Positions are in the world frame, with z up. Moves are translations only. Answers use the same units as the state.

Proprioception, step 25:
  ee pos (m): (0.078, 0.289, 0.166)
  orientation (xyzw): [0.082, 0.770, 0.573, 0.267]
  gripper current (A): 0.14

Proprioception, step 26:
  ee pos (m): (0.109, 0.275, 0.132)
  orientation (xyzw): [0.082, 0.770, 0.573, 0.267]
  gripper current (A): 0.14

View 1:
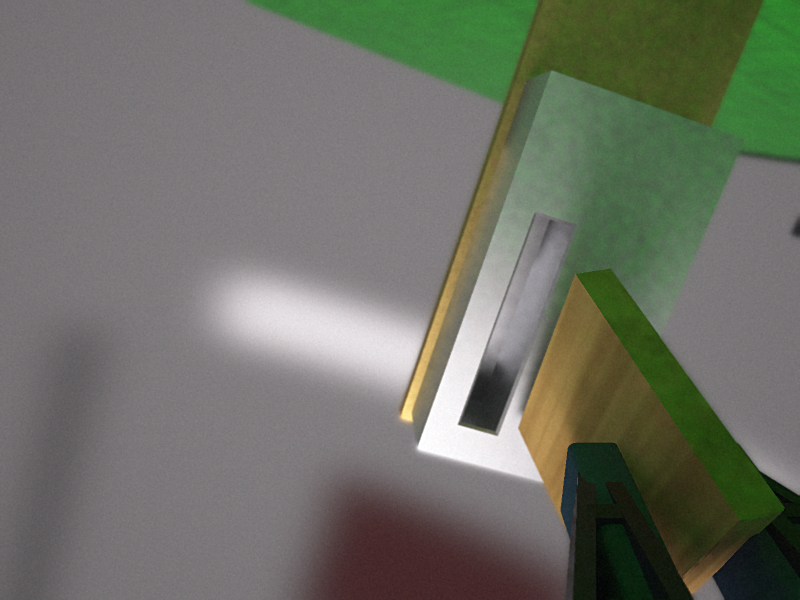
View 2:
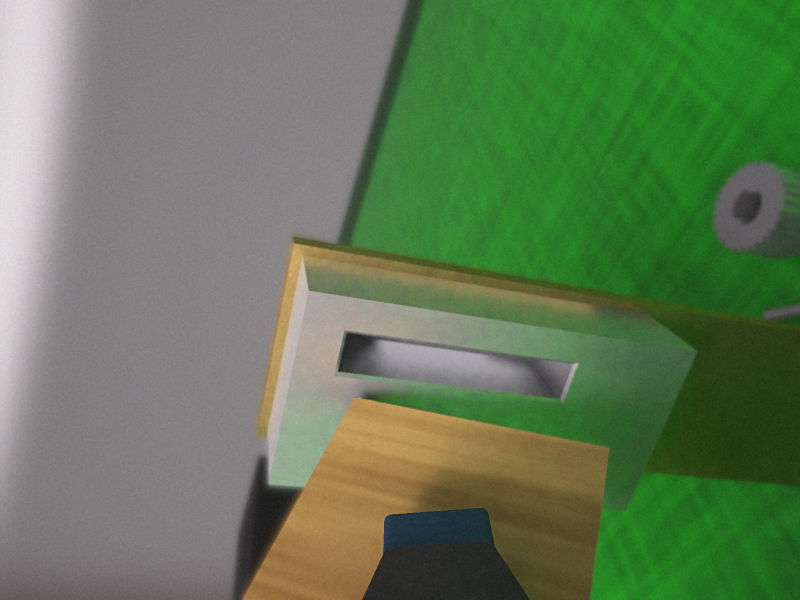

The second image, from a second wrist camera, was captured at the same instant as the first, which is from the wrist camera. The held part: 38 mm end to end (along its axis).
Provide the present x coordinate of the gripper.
0.109
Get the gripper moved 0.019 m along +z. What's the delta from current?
(0.000, 0.000, 0.019)
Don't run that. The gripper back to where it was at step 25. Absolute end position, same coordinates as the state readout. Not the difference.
(0.078, 0.289, 0.166)
